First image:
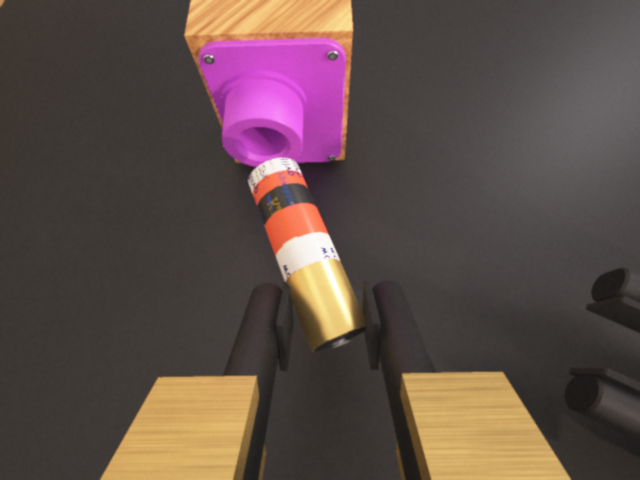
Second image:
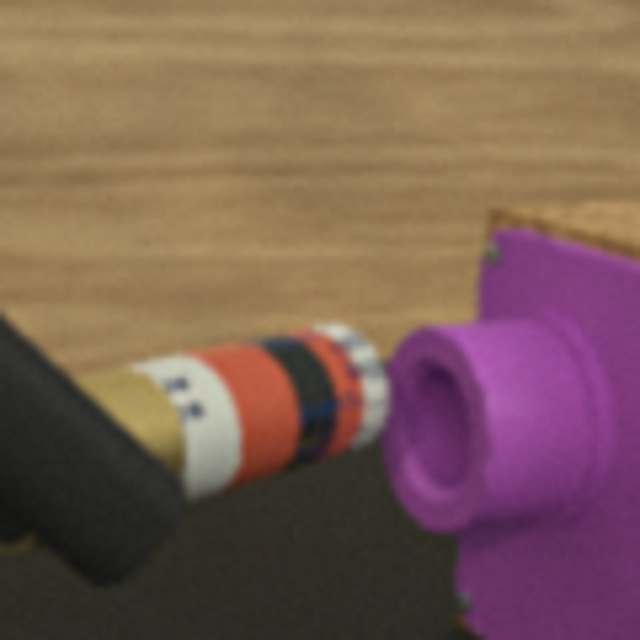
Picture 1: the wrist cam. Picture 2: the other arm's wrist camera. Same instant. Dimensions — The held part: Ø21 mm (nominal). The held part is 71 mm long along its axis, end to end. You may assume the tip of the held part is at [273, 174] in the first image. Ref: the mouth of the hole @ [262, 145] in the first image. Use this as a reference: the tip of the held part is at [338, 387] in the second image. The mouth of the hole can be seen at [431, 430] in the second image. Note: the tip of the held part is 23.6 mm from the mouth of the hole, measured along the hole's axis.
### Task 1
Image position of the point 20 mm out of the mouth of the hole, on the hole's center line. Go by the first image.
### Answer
[260, 182]
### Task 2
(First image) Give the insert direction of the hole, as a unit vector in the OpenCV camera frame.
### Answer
[-0.01, -0.92, 0.39]
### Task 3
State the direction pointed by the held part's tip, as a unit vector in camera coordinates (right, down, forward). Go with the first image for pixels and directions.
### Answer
[-0.37, -0.85, 0.37]
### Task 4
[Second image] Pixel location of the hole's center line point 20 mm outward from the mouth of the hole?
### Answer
[332, 441]
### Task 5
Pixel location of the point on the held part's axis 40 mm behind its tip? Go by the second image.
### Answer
[159, 433]
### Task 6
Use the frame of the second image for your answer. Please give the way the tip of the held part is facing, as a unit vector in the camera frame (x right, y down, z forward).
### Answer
[0.68, -0.23, 0.70]
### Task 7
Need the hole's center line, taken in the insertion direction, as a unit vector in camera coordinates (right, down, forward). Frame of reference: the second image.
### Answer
[0.89, -0.13, 0.43]
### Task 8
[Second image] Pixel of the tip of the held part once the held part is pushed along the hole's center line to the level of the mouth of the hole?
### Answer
[459, 376]
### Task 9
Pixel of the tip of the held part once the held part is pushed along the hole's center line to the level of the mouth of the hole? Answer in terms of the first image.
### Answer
[275, 127]
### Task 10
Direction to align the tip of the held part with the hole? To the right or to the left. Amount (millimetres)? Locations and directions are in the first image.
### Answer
Left, 5.2 mm
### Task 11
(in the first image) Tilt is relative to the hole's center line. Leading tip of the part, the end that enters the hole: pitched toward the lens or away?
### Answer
Away
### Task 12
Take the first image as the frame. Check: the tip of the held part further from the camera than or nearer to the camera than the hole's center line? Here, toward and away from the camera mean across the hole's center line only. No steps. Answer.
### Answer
Nearer
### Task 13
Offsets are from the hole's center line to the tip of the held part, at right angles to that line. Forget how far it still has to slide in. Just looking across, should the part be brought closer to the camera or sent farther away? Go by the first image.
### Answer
farther away
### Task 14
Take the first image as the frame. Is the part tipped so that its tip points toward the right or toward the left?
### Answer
Its tip points toward the left.
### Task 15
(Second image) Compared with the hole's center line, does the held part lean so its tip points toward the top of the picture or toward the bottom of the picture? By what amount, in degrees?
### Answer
Up, 6°
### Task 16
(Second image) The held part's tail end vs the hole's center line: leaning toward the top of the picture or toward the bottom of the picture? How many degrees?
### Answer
Down, 6°
